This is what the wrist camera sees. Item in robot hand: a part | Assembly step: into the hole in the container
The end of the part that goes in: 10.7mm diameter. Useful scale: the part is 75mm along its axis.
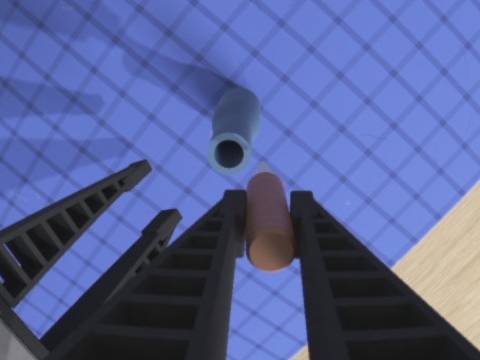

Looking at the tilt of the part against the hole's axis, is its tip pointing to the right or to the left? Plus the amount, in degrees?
Left, 1°

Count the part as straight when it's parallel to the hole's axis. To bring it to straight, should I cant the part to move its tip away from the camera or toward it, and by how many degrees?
Tip toward the camera, 2°

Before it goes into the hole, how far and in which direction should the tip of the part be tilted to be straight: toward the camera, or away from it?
2° toward the camera

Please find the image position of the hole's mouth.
(228, 154)

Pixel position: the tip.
(262, 163)

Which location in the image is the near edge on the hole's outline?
(230, 139)

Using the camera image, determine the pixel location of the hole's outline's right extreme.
(243, 155)

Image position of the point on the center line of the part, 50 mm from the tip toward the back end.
(267, 213)

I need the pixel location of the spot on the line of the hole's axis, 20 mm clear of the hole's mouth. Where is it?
(225, 170)

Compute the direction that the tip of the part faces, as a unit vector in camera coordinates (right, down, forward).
[-0.10, -0.31, 0.95]

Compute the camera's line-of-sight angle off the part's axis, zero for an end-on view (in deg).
17°

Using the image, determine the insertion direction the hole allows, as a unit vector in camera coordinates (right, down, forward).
[-0.08, -0.34, 0.94]

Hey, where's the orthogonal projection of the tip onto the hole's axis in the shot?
(227, 161)

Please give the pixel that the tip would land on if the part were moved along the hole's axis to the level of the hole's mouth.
(262, 155)

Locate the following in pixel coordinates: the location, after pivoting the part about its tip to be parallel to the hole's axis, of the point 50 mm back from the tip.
(262, 218)
